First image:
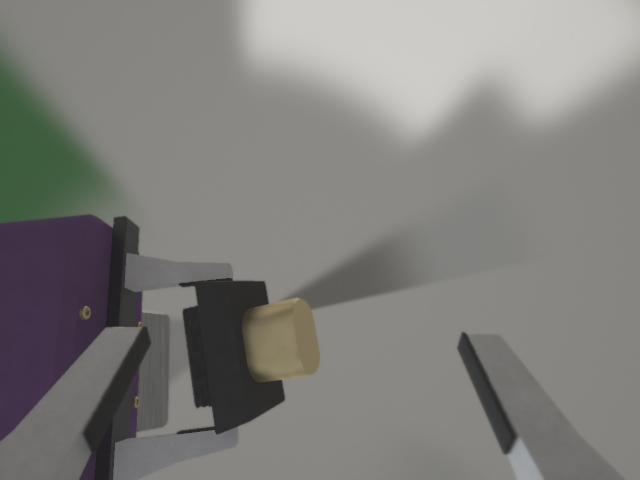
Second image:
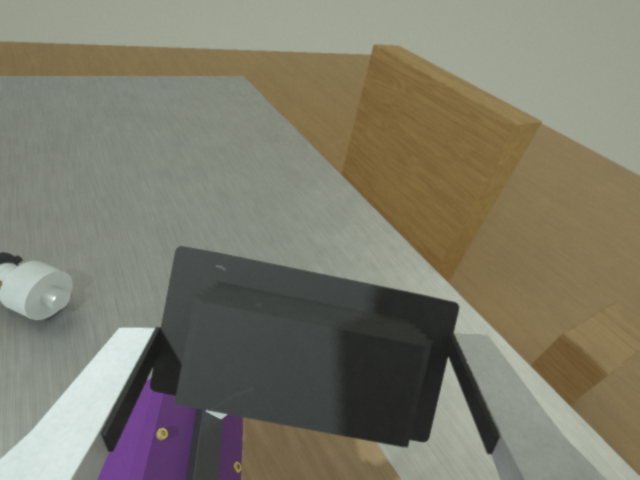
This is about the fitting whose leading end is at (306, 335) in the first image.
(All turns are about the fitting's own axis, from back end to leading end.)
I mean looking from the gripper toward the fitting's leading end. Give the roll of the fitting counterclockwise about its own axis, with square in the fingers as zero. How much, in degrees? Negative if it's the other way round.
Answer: -10.3
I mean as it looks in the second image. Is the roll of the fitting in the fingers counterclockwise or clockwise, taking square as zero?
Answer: Clockwise
